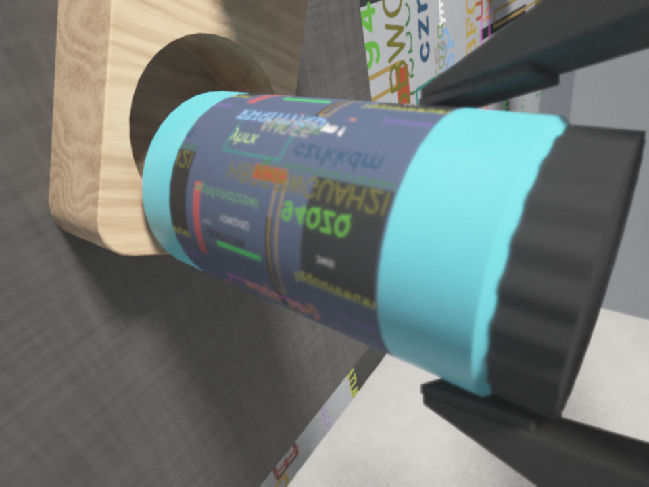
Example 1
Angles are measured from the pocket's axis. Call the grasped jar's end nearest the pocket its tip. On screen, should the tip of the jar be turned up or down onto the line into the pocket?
down

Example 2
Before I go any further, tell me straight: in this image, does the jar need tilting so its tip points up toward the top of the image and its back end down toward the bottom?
No

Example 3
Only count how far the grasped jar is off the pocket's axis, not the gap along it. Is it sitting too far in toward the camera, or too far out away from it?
Too far out away from it

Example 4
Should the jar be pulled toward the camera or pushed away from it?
pulled

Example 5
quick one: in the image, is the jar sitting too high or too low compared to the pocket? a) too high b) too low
b
